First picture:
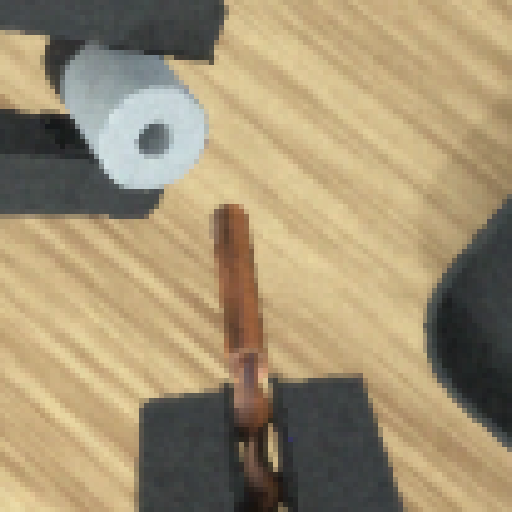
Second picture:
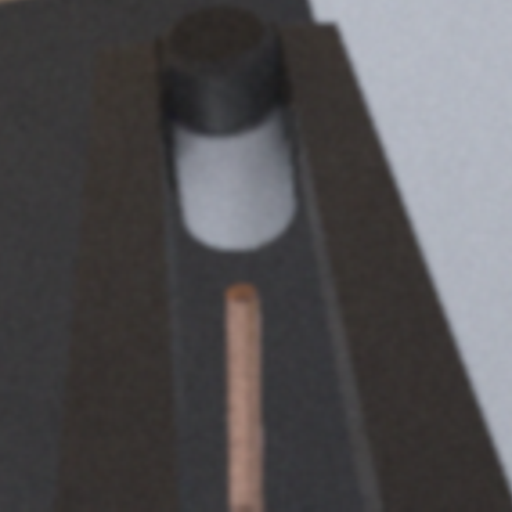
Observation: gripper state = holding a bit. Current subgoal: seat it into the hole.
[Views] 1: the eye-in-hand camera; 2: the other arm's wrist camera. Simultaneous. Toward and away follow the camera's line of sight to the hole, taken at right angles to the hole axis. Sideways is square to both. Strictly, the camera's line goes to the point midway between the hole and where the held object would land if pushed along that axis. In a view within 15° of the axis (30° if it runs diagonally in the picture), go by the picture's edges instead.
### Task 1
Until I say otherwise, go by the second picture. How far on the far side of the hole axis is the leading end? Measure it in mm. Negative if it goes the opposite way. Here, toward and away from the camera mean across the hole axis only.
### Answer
3.4

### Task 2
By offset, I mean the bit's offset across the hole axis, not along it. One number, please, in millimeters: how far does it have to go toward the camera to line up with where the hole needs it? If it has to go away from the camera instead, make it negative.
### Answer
+3.4 mm

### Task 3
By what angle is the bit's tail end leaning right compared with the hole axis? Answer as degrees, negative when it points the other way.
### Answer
-7

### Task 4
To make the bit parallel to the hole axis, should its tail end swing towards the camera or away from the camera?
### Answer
away
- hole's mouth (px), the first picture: (155, 140)
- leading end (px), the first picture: (228, 217)
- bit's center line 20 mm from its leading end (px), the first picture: (243, 331)
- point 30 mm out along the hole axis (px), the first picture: (257, 280)
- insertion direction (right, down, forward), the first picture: [-0.36, -0.31, 0.88]
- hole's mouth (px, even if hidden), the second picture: (239, 210)
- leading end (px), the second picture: (242, 291)
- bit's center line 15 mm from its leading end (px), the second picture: (244, 411)
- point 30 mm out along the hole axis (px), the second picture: (265, 407)
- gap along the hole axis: 15.1 mm
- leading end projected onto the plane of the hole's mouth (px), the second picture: (228, 191)
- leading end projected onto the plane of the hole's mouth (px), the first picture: (179, 151)
